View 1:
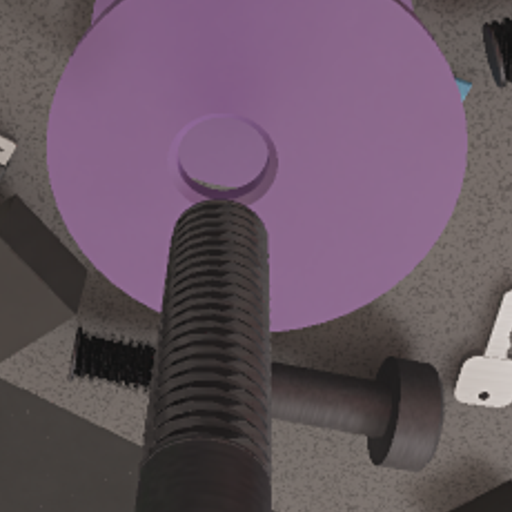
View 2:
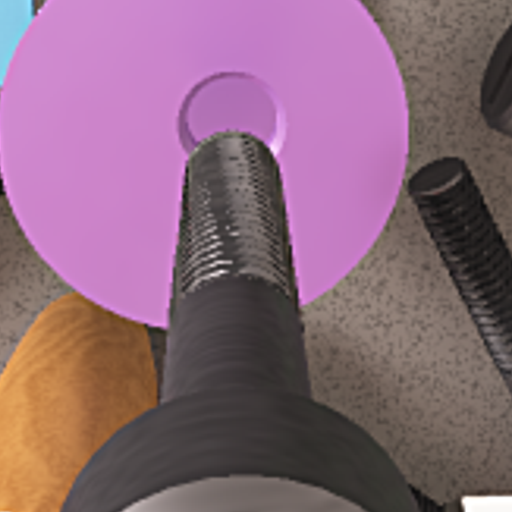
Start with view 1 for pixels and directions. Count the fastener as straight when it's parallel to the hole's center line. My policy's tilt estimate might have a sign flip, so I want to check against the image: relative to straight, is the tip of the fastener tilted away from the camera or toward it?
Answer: The tip is tilted toward the camera.

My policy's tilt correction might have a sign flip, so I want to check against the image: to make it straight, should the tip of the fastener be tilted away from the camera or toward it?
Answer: The tip should be tilted away from the camera.

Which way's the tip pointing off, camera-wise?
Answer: Toward the camera.
